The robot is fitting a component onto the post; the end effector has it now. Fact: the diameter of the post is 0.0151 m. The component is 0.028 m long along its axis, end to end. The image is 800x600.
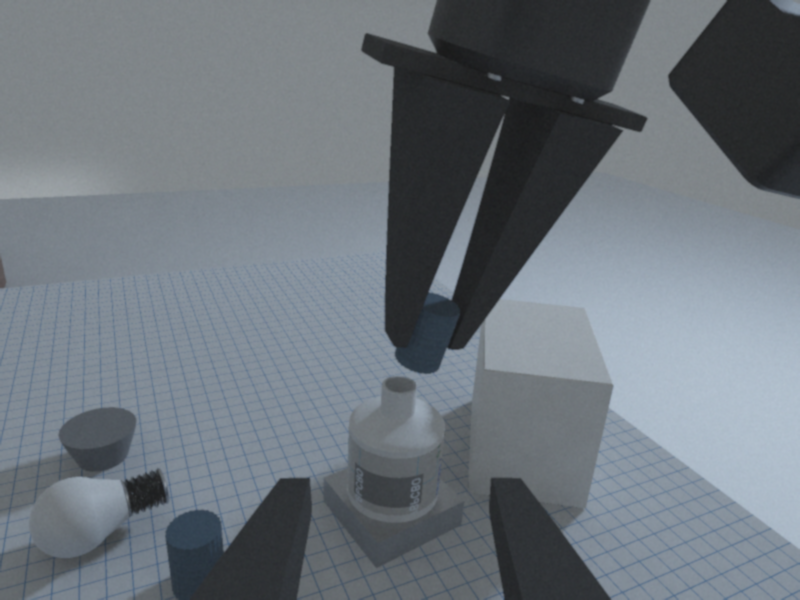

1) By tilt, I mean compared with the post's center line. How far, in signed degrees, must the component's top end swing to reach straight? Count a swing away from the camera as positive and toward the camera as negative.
+3°

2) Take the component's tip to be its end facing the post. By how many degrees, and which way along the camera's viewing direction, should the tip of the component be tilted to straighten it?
3° toward the camera

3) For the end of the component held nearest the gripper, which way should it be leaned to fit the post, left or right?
left

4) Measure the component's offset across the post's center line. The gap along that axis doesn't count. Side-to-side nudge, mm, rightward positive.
-7 mm

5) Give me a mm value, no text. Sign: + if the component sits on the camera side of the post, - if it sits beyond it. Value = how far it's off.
-9

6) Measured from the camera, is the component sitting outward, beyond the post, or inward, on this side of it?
Outward
